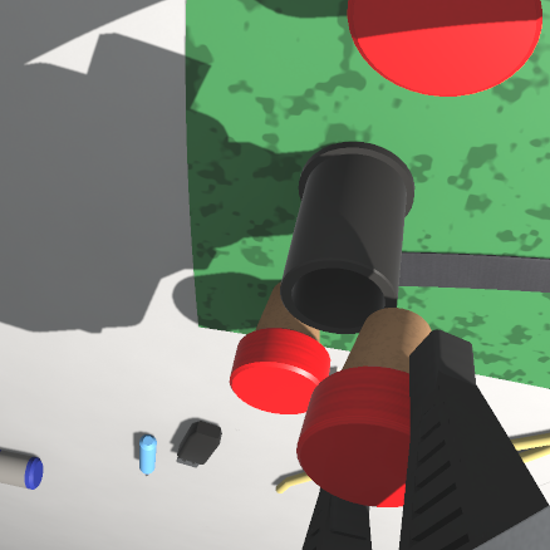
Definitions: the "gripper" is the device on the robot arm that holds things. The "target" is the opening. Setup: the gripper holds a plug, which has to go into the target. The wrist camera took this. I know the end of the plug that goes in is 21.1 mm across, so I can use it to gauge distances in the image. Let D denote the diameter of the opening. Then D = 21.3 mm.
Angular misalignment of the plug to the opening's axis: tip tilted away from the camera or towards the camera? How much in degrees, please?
Away, 10°
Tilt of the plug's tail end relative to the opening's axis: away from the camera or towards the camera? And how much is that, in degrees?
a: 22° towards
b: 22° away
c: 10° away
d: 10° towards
d
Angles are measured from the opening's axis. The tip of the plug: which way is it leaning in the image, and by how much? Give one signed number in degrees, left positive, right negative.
-5°
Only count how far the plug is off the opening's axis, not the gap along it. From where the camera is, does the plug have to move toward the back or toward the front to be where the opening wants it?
front
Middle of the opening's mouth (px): [338, 299]
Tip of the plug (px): [397, 334]
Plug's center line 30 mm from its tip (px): [377, 438]
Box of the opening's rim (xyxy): [291, 268, 384, 328]
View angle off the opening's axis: 51°
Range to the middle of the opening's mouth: 13.7 cm
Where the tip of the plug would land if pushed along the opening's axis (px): [398, 319]
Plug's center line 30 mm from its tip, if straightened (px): [387, 452]
